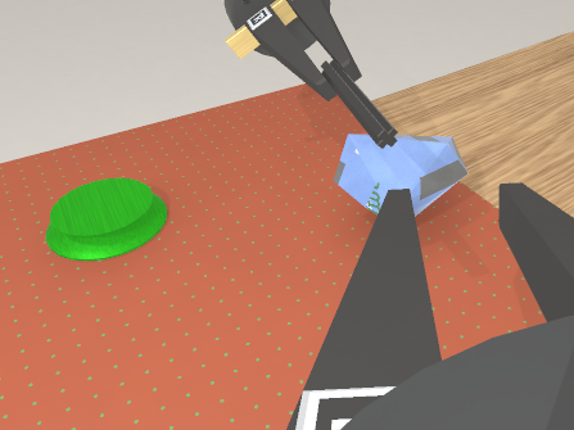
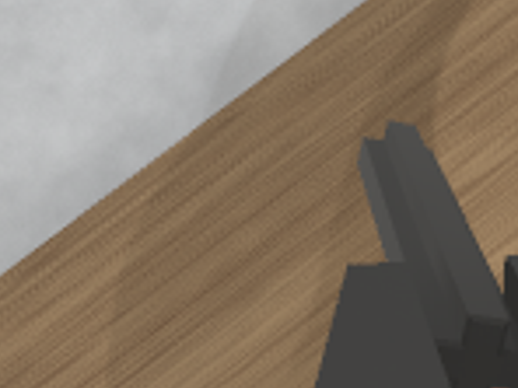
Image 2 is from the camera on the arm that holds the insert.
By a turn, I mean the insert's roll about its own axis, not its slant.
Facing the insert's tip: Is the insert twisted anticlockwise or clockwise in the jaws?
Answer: anticlockwise
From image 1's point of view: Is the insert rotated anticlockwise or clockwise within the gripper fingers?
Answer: anticlockwise
